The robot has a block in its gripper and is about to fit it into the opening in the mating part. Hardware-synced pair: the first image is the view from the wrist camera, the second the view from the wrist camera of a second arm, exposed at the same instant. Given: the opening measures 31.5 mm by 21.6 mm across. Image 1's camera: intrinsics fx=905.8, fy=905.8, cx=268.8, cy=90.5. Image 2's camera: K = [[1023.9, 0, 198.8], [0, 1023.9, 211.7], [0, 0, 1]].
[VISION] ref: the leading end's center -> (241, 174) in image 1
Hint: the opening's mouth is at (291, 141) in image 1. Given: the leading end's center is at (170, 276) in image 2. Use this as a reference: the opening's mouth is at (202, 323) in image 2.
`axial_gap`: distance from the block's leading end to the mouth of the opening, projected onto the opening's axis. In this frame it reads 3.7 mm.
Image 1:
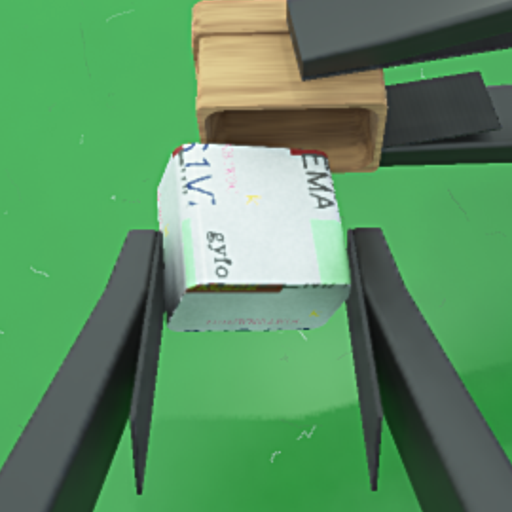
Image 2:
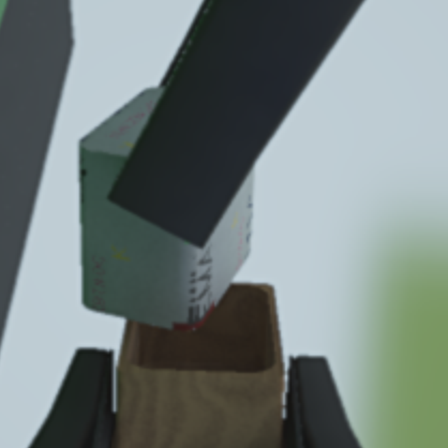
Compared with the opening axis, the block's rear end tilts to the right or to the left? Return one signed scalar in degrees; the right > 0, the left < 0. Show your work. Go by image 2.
Leading end at (170, 276)
10 mm back along its center line: (171, 221)
If it were straight, that would be at (171, 218)
The difference has a component of 0.1 px to the left
At about 6.29 px/mm, that's 0.1 / 6.29 = 0.0 mm
Its rear end leans asin(0.0 / 10) = 0° that way
So: 0

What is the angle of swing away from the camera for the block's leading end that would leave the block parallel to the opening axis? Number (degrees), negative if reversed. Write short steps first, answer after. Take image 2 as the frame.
If it were straight, the block would be seen about 67° from end-on
It's seen about 60° from end-on
Its rear end leans 67 - 60 = 7° nearer to the camera, so its leading end points further from the camera
So: -7

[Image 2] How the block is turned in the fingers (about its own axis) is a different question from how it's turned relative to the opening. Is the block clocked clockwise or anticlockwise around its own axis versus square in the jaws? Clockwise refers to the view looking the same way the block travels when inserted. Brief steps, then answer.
Across its leading end, its midline runs from (114, 264) to (227, 288)
Square in the fingers, that would run from (109, 273) to (230, 279)
So it's rolled about 17° clockwise
So: Clockwise

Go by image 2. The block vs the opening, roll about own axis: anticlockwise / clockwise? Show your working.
Across its leading end, its midline runs from (114, 264) to (227, 288)
Matched to the opening, that would run from (109, 274) to (230, 278)
So it's rolled about 19° clockwise
So: Clockwise

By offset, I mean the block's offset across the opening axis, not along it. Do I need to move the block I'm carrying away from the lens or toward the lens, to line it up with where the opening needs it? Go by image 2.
I need to move it toward the lens.

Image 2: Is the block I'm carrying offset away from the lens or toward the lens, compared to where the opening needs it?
It's offset away from the lens.

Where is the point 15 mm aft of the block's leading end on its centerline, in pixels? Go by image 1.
(251, 246)

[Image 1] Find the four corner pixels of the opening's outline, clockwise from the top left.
(202, 110), (380, 106), (372, 169), (211, 172)

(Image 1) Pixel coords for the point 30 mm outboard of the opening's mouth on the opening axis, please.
(296, 293)

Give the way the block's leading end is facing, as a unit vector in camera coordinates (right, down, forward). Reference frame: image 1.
[-0.13, -0.80, 0.58]

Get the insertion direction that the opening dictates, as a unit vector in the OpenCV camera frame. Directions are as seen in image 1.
[-0.01, -0.81, 0.58]

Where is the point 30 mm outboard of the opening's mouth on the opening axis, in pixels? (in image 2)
(208, 135)

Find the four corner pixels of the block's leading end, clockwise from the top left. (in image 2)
(149, 227), (255, 247), (195, 335), (74, 308)

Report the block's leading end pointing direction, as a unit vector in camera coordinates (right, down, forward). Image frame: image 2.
[-0.03, 0.90, 0.44]

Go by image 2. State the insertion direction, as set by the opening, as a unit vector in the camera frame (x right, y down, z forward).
[-0.03, 0.94, 0.33]

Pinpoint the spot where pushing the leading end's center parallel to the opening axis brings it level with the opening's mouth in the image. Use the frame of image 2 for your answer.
(169, 297)

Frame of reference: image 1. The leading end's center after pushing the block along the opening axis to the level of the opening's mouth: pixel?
(241, 158)

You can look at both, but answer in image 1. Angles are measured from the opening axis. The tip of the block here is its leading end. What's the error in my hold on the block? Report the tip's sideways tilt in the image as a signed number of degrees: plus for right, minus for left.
-7°

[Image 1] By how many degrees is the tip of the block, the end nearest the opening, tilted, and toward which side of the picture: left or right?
7° to the left
